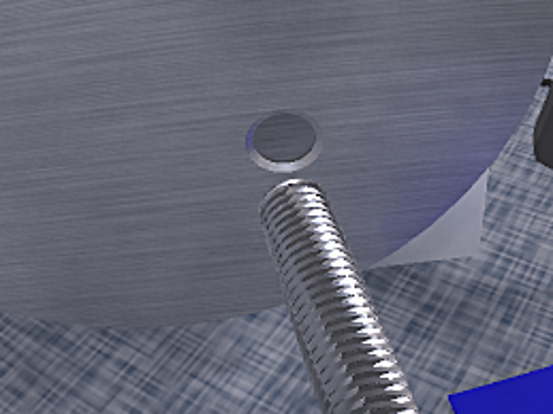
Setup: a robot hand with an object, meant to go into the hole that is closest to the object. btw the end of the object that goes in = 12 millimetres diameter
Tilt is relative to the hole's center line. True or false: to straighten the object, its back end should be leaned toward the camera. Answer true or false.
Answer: false

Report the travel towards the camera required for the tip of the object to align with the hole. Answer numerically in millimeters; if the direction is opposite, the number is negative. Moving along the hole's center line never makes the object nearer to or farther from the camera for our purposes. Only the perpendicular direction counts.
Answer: -9.2

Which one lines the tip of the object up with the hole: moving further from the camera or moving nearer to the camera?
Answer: Further

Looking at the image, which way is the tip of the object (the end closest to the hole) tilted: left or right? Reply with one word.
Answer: left

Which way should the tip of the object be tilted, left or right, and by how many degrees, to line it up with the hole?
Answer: Right, 8.9 degrees

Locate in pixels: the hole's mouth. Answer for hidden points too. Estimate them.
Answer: (284, 141)

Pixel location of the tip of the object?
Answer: (292, 205)

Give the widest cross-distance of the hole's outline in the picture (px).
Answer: 63

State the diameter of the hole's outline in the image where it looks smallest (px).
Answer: 50

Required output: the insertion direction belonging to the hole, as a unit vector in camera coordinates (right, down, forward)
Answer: [-0.09, -0.66, 0.75]

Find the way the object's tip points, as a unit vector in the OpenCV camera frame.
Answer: [-0.24, -0.60, 0.76]

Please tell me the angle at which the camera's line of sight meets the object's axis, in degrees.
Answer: 39.9

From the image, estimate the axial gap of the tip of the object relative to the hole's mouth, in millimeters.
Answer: 29.6

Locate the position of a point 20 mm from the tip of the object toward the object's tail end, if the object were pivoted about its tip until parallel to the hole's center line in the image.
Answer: (302, 297)
